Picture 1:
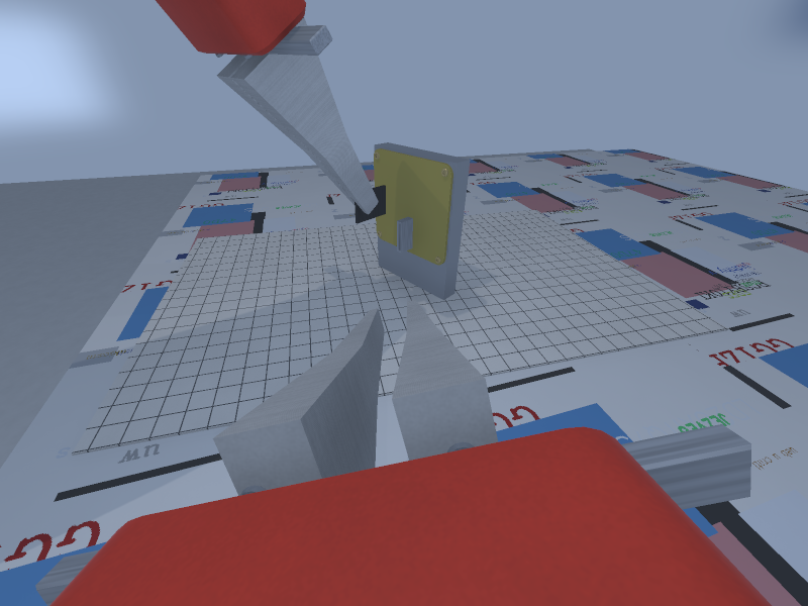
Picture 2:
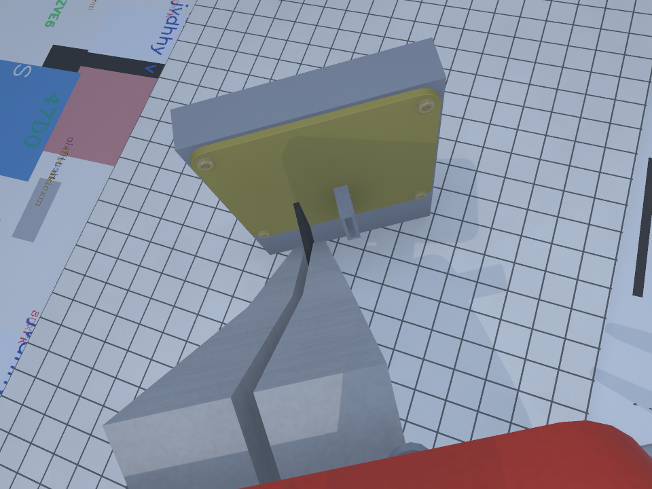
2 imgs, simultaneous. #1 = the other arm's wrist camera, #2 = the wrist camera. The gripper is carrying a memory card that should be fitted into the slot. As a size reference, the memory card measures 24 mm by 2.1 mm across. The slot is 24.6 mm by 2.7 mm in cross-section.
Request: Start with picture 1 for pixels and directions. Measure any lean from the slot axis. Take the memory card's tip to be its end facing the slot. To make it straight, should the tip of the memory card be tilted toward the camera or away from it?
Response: The tip should be tilted 2° toward the camera.
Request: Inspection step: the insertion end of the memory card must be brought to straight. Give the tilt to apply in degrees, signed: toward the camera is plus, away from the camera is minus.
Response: 2°
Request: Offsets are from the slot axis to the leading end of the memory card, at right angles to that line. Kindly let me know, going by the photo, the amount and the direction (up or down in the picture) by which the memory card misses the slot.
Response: Up, 33.0 mm
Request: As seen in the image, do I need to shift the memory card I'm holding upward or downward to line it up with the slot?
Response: downward
